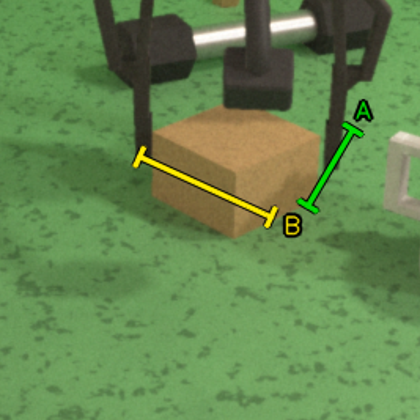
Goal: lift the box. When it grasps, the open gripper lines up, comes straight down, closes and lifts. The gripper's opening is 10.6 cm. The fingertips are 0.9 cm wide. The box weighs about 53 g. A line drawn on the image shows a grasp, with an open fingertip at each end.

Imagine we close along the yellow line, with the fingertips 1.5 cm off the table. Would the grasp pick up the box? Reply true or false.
true
